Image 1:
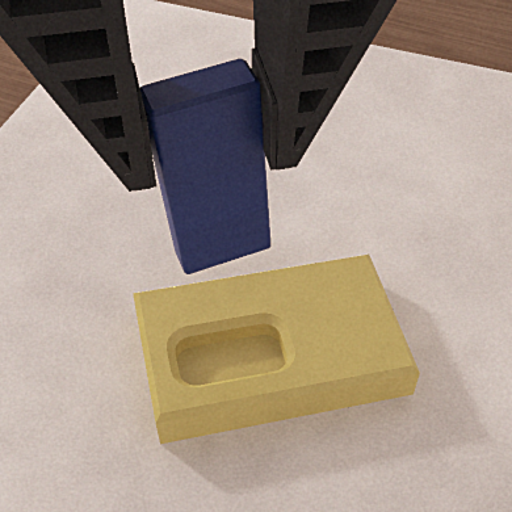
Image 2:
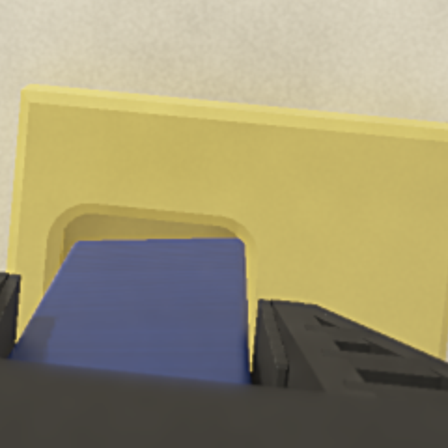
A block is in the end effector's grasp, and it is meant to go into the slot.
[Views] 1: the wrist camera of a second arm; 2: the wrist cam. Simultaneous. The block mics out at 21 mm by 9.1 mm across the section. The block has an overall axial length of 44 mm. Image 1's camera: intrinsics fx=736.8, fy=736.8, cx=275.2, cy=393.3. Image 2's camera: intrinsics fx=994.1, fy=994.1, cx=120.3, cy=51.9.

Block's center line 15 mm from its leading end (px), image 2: [149, 316]
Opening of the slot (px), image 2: [150, 274]
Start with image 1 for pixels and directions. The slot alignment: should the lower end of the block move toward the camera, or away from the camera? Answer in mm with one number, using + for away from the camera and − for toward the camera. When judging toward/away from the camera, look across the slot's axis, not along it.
-8.0
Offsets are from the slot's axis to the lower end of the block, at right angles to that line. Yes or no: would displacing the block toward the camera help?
Yes
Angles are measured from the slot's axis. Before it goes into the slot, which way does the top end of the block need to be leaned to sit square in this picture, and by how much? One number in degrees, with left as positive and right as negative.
-3°
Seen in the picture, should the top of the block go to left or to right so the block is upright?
right
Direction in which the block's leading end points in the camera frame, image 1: [0.04, 0.52, 0.85]
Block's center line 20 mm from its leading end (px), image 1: [213, 183]
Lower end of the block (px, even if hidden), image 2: [159, 273]
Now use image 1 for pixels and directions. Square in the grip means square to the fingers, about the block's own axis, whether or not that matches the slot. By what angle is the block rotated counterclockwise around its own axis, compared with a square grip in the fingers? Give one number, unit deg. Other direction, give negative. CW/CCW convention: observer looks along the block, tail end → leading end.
8
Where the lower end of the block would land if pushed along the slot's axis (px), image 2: [160, 223]
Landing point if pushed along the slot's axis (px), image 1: [227, 324]
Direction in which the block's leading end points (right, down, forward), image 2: [0.11, -0.08, 0.99]
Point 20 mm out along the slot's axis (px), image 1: [227, 296]
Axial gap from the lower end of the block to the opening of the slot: 26.8 mm
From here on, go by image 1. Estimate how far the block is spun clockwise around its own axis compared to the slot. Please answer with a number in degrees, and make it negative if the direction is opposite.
-8
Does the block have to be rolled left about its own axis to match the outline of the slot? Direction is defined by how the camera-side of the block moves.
Yes
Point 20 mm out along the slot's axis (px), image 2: [147, 318]
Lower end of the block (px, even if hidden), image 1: [223, 250]
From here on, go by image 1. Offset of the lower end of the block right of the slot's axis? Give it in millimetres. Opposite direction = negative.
-0.3
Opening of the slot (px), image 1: [230, 348]
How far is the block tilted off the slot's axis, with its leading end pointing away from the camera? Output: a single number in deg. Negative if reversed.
2
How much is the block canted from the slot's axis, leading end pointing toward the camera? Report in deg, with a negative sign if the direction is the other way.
-2
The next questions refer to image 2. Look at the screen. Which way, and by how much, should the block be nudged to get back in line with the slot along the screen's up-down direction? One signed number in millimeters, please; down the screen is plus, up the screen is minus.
+7.8 mm
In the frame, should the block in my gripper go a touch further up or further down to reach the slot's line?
down
